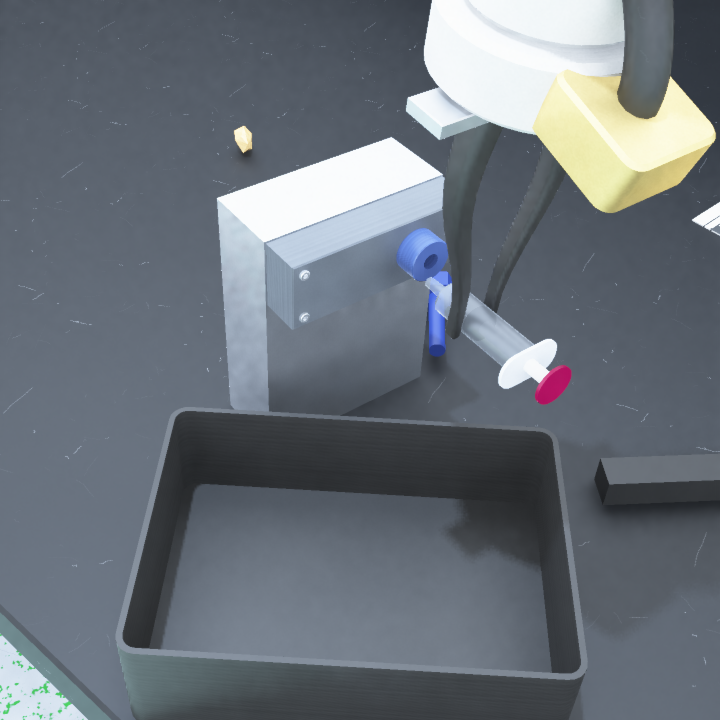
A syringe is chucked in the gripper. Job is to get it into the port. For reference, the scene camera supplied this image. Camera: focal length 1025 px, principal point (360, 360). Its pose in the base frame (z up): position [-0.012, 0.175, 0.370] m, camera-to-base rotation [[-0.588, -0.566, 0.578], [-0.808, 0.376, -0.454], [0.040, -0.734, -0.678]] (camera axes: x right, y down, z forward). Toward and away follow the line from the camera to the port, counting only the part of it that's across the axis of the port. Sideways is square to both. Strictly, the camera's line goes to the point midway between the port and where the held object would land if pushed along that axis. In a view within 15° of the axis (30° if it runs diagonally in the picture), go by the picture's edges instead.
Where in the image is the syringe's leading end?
(429, 281)
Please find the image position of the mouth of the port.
(430, 261)
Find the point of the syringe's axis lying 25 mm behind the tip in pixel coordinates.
(465, 311)
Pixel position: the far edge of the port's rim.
(434, 264)
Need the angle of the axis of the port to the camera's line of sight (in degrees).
54
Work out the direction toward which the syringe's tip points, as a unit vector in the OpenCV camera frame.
[-0.59, -0.57, 0.58]
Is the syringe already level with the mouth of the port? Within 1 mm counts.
no
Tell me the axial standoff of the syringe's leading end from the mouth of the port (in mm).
4.5
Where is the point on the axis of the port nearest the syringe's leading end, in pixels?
(437, 266)
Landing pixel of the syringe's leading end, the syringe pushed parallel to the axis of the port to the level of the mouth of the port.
(422, 276)
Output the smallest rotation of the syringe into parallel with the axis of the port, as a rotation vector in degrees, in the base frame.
[0, 0, 0]
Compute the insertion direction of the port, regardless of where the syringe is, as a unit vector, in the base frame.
[1.00, 0.00, 0.00]
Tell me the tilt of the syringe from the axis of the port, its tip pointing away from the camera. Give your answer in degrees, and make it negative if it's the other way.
0
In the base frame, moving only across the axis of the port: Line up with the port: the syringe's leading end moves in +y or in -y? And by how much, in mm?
3.9 mm -y
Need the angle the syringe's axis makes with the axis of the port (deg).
0
